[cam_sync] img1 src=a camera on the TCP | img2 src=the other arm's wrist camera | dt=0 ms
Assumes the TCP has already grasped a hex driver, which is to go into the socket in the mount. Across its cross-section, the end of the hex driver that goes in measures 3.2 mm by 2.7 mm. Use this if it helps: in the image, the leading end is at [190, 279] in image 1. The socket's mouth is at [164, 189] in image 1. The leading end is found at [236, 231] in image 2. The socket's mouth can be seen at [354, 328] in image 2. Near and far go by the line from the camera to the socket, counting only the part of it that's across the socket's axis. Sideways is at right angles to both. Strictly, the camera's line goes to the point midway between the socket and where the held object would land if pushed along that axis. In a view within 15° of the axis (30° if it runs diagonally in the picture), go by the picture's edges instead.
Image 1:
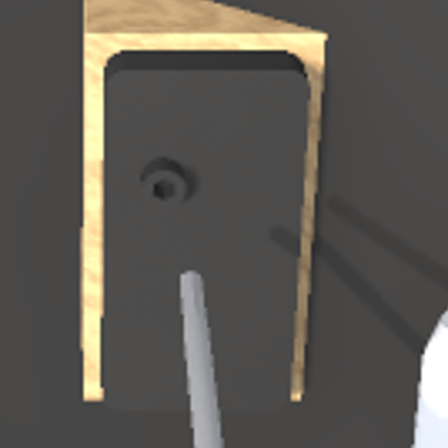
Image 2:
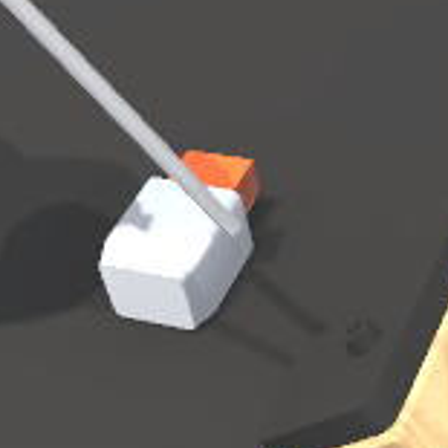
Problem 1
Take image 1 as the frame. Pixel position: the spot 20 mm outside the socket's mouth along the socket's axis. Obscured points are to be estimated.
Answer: [171, 264]
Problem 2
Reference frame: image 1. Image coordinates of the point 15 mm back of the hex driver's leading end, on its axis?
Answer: [197, 348]
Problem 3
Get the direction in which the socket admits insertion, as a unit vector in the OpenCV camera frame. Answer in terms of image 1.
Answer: [0.01, -0.36, 0.93]
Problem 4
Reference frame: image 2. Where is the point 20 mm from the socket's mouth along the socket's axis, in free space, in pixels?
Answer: [278, 249]
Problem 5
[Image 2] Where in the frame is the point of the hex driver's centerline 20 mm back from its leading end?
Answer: [151, 142]
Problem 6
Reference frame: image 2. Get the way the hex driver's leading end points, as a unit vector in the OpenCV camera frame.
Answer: [0.62, 0.63, 0.48]
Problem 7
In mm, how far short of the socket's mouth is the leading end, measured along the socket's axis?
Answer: 27.2 mm
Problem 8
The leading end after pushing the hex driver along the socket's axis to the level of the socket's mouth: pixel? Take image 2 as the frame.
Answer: [341, 340]
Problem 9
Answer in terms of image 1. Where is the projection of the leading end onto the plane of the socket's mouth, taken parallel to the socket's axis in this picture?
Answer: [177, 176]
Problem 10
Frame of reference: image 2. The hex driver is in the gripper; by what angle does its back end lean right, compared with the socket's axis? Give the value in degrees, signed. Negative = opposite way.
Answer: 0
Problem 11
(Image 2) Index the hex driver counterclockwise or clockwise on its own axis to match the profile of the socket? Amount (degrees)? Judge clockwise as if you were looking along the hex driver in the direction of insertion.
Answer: Can't tell exactly from this view: probably between 32° clockwise and 8° counterclockwise. I'd look again from closer, or from another side.
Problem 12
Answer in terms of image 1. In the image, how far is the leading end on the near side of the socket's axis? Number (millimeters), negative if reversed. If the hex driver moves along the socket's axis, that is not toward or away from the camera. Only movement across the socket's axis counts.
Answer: 2.0
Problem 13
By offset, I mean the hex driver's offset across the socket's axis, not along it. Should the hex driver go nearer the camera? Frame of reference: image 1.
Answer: No
